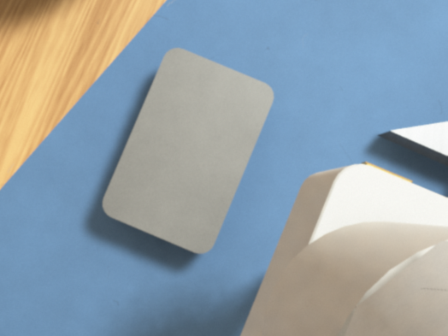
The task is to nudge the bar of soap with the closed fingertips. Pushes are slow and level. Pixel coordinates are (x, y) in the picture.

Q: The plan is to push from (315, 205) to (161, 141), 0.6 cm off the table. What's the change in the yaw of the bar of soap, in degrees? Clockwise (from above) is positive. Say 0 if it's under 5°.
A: 0
